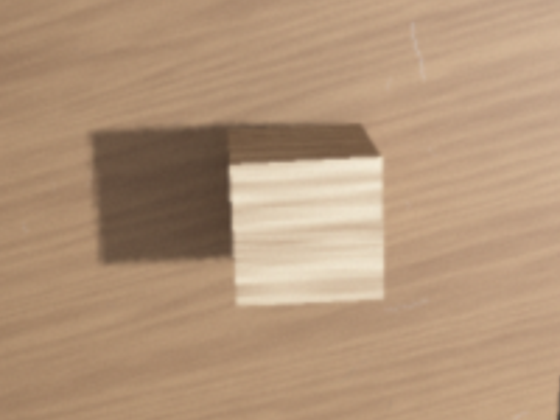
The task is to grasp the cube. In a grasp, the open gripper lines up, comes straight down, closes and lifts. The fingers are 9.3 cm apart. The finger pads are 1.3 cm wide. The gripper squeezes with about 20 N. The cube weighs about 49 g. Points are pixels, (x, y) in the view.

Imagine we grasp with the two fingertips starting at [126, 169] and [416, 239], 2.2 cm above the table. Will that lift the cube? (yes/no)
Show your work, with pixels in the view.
Way in: clear.
The fingers overlap it by 2.1 cm from their tips.
Width at the pads: 4.7 cm
Once gripped, the pads press on it about 10° from head-on.
Weight: about 49 g
Center of mass: [301, 210], 0.1 cm horizontally from the middle of where it's gripped
The pads can hold that.
Answer: yes
